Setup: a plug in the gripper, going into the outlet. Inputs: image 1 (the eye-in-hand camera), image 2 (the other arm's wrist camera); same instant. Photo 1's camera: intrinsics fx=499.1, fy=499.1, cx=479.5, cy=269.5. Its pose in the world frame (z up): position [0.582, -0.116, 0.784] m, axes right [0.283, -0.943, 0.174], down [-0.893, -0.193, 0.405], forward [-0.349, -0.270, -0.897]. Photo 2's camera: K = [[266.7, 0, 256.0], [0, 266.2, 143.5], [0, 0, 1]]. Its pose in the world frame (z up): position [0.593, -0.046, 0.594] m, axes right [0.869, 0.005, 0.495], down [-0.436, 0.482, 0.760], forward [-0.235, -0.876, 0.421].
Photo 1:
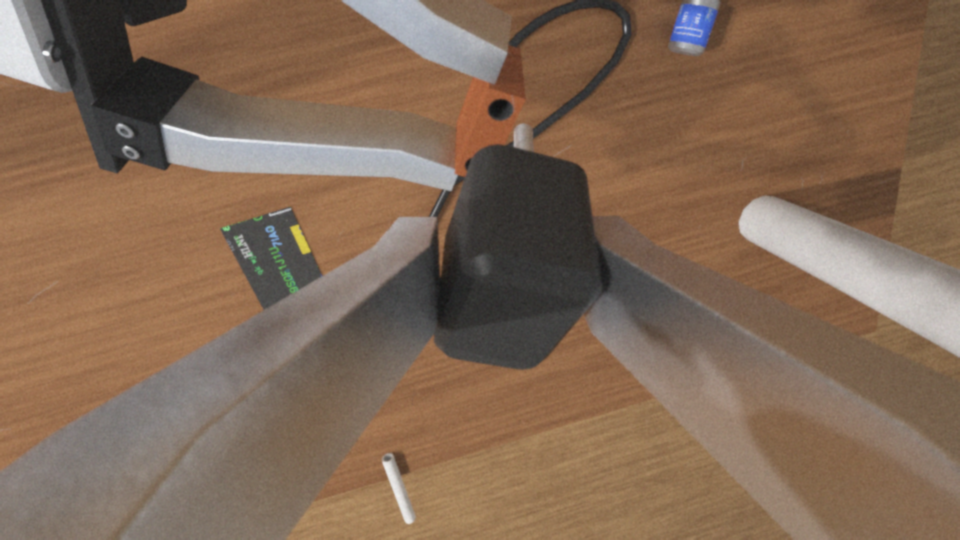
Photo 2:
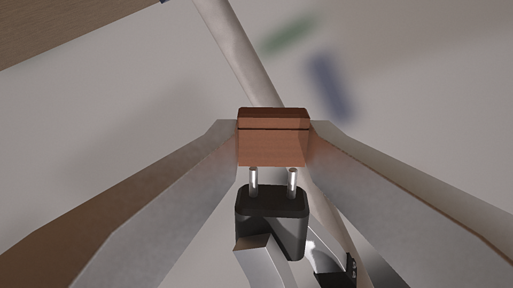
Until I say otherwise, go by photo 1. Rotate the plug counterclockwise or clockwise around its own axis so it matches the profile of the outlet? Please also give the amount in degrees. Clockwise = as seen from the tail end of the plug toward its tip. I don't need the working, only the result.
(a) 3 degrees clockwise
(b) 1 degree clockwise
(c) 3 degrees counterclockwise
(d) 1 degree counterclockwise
a
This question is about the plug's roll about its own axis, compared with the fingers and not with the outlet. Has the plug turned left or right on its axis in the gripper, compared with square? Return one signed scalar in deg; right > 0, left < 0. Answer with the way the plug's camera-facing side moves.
16
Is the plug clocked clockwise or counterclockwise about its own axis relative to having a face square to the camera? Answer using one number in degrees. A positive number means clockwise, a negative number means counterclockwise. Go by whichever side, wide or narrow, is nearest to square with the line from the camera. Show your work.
Across its tip, its midline runs from (502,158) to (518,161)
Square to the camera, that would run from (502,160) to (519,159)
So it's rolled about 18° clockwise
Answer: 18
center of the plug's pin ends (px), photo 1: (510,160)
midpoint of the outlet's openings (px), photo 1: (487,139)
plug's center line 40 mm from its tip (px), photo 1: (510,288)
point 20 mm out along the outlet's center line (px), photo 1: (489,193)
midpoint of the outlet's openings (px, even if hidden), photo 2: (271,160)
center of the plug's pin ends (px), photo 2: (273,168)
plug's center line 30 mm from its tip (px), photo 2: (271,217)
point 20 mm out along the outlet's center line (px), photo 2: (269,195)
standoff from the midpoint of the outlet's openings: 7.8 mm
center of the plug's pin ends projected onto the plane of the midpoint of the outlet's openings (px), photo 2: (273,154)
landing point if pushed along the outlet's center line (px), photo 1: (509,140)
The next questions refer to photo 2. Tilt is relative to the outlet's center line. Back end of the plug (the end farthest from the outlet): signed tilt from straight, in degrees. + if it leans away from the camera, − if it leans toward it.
-3°
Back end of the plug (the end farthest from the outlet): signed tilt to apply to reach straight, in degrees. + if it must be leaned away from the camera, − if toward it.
3°
